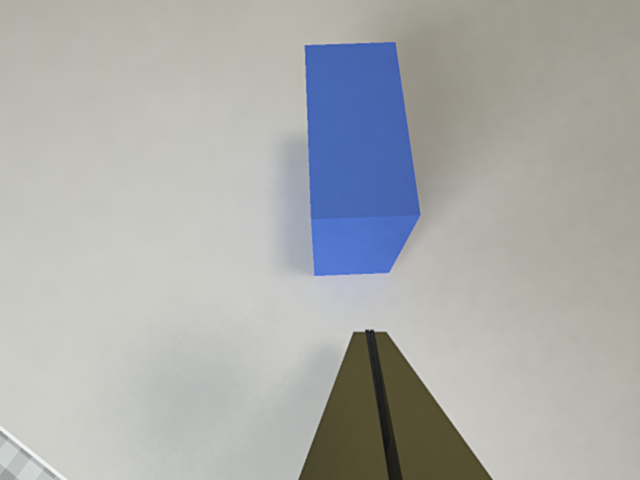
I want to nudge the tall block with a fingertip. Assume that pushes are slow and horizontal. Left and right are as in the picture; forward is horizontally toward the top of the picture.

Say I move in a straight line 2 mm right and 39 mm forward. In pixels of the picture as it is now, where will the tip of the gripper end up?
[367, 230]

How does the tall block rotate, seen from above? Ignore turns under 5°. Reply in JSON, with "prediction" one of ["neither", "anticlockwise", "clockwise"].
{"prediction": "neither"}
